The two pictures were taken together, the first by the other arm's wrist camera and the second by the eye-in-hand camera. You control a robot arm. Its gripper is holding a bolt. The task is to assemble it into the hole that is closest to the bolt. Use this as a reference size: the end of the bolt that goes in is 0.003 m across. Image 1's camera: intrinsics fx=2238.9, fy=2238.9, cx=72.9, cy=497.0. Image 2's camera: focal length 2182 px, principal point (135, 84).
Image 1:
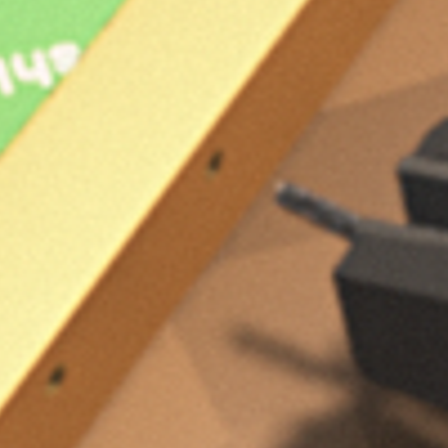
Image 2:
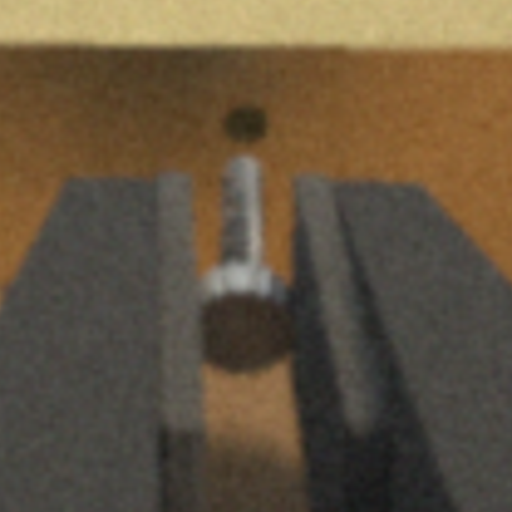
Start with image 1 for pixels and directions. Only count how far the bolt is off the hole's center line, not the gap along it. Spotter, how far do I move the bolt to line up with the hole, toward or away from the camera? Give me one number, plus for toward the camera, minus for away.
-0.9 mm
